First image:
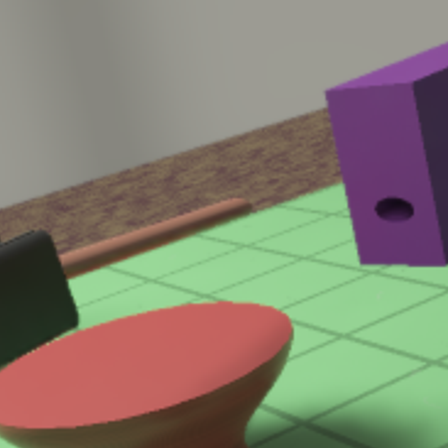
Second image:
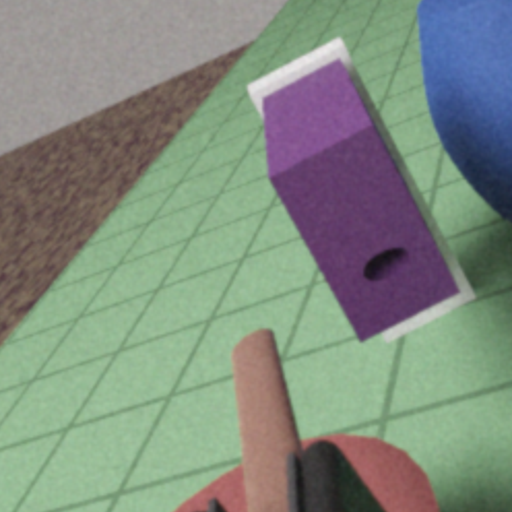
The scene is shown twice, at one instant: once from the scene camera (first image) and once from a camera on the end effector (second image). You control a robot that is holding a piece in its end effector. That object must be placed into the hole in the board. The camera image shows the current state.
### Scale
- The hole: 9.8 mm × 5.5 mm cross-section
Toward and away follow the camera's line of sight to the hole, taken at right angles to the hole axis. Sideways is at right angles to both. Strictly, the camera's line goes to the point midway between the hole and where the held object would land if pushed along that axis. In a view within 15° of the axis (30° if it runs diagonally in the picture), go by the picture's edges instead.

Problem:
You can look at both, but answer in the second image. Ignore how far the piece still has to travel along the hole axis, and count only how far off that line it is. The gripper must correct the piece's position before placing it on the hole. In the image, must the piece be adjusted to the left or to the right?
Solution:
To the right
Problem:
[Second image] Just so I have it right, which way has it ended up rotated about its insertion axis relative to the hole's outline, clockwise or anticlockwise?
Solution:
Anticlockwise
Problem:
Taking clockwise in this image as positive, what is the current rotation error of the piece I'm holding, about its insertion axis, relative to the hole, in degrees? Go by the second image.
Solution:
-5°
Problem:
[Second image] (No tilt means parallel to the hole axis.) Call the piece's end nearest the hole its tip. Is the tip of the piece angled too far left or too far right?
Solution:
Too far left
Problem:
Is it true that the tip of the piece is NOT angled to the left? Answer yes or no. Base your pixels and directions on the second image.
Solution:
no
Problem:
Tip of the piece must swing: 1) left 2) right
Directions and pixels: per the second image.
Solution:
2
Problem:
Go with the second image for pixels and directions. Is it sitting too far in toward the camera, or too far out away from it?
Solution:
Too far out away from it
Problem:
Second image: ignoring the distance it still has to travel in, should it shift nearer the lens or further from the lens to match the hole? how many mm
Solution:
nearer the lens, 1.4 mm
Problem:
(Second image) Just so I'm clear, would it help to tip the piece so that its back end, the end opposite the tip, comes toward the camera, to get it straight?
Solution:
No
